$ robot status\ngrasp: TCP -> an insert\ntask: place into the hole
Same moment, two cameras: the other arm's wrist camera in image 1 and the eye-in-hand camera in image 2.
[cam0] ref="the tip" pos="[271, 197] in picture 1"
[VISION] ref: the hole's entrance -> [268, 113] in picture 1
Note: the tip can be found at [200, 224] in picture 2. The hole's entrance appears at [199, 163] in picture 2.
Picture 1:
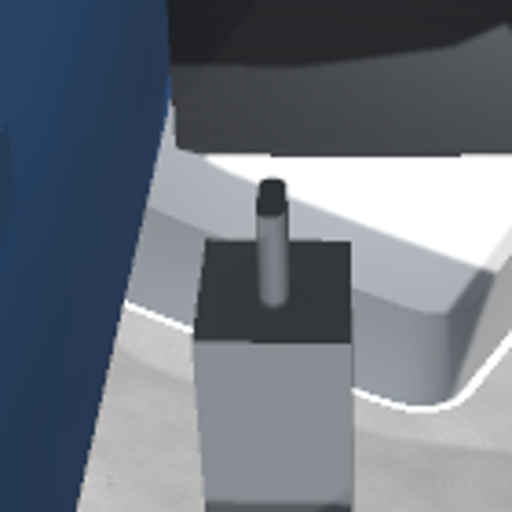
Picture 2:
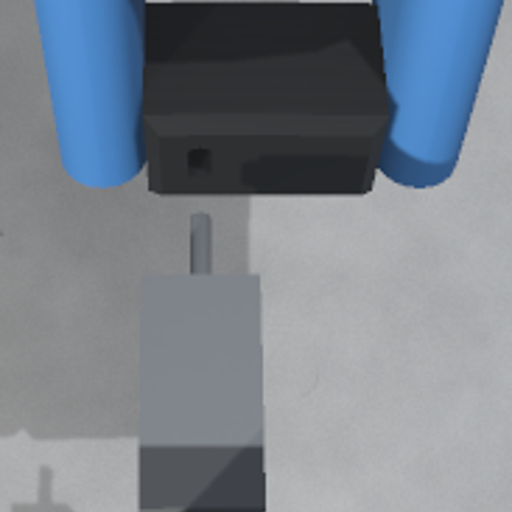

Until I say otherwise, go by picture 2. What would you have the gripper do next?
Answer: It's lined up and straight, so slide it straight in.
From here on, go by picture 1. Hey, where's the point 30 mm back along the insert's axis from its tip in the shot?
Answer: [282, 485]
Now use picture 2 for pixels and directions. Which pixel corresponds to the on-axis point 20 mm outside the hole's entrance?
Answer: [201, 340]
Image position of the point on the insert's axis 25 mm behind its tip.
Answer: [201, 461]
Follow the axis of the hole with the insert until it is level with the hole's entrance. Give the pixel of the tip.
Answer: [199, 163]
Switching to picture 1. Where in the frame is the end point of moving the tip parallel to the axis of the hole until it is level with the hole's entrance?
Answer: [268, 113]
